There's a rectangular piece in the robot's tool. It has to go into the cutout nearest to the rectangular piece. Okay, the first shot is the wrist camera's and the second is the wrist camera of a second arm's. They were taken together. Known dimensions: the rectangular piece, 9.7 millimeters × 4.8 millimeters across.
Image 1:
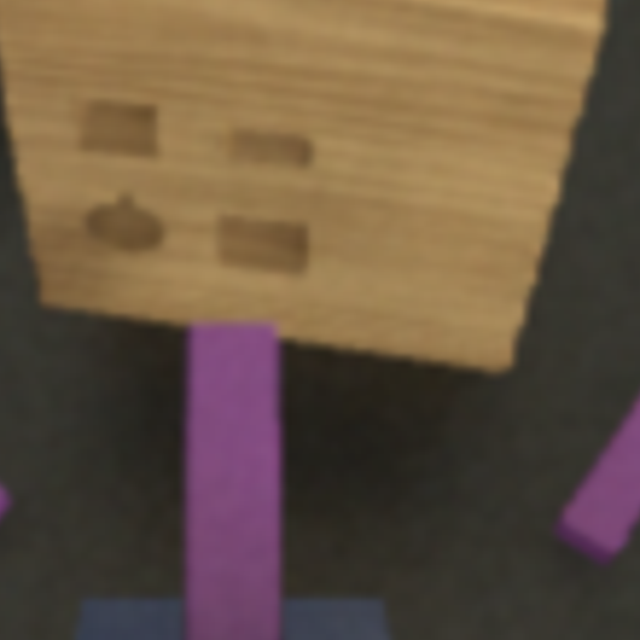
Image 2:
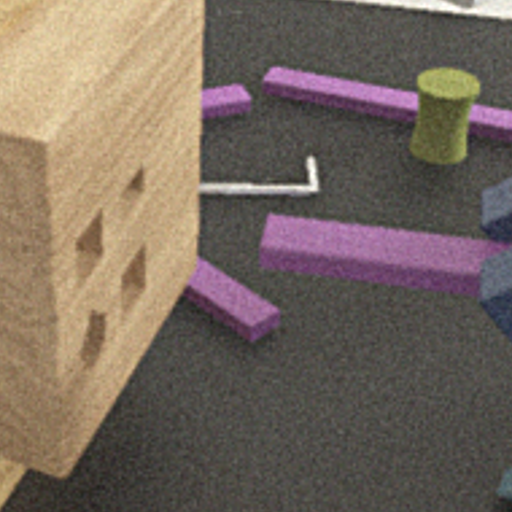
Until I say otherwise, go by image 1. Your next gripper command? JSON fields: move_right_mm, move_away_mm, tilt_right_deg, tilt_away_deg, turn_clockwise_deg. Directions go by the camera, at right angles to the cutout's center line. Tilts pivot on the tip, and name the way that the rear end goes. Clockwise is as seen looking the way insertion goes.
{"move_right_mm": -0.6, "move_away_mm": -3.9, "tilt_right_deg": -9, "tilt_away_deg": 1, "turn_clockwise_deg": 0}
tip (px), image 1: [232, 334]
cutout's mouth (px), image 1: [265, 147]
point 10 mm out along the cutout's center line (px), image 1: [251, 213]
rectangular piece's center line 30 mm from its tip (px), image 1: [232, 578]
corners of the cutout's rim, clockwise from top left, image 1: [218, 124], [313, 137], [310, 169], [219, 156]
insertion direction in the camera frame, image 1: [0.17, -0.90, 0.39]
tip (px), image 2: [264, 240]
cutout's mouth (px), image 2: [132, 192]
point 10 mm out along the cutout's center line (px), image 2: [185, 204]
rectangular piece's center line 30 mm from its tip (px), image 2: [447, 264]
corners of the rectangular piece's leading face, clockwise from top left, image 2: [269, 213], [267, 235], [259, 268], [260, 246]
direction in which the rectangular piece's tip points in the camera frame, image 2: [-0.96, -0.12, 0.26]
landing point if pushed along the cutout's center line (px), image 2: [133, 209]
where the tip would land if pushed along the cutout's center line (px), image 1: [266, 167]
